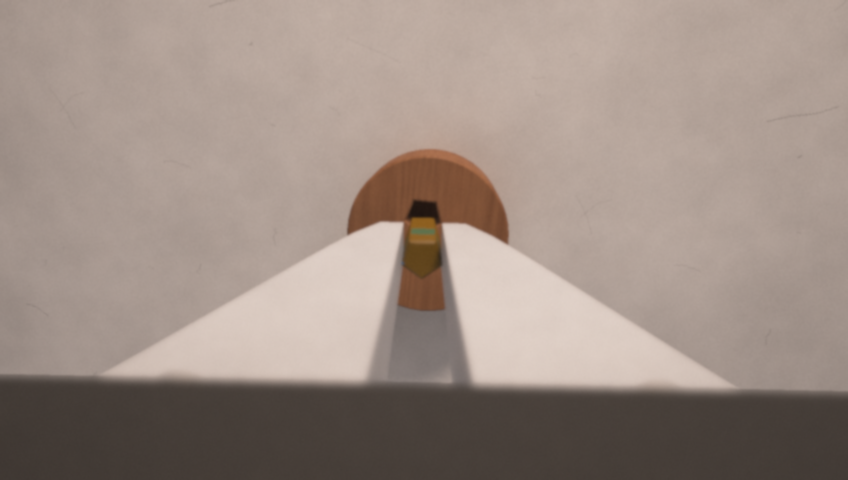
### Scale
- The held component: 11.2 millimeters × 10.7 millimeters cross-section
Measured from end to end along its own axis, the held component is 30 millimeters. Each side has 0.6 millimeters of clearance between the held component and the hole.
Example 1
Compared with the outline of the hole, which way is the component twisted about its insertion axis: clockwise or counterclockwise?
It's twisted counterclockwise.
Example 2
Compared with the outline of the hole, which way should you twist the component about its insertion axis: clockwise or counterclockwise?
Twist it clockwise.
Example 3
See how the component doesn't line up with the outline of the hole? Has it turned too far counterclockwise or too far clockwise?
counterclockwise
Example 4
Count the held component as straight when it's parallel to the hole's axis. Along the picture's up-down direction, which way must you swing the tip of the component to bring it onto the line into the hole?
Upward
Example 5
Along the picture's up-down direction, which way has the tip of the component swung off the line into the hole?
Downward
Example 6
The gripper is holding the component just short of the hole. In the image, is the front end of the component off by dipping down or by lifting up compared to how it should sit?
down
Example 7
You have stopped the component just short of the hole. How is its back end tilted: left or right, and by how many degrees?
Right, 2.7°
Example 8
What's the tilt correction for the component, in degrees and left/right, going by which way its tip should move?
2.7° right
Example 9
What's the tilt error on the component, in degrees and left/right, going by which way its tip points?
2.7° left
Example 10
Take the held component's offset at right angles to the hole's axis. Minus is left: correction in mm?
-1 mm
